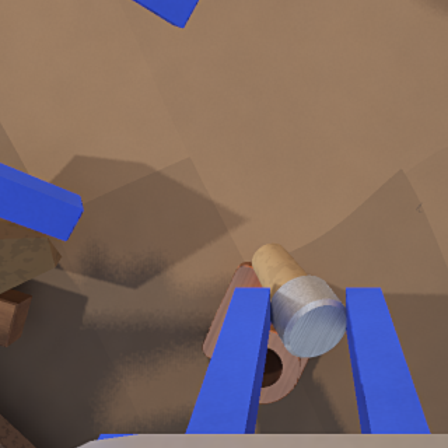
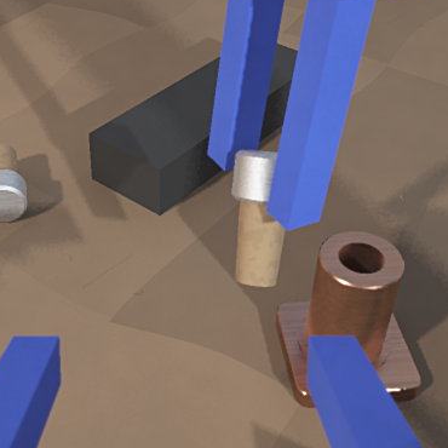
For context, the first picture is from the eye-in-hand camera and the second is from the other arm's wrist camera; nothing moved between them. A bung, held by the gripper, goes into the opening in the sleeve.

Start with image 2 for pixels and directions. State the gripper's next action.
Swing the bung's back end 3° to the right and 31° nearer to the camera, pivoting on its tip. Shift the bung 25.5 mm to the right and 20.6 mm further from the camera. Then guide it straight in.
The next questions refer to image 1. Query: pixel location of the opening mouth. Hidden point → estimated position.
(261, 367)
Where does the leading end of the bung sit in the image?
(269, 259)
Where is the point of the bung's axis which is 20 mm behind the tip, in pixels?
(298, 301)
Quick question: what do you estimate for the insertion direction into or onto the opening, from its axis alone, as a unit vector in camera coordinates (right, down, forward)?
[0.00, -0.12, 0.99]
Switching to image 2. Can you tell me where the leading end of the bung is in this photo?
(255, 281)
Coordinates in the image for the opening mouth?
(361, 257)
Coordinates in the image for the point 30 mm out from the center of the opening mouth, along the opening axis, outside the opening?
(382, 166)
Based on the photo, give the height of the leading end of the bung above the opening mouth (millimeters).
4.2
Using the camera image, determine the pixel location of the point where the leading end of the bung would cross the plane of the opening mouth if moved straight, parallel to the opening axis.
(254, 293)
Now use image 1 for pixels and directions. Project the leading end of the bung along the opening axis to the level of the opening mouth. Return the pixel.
(270, 255)
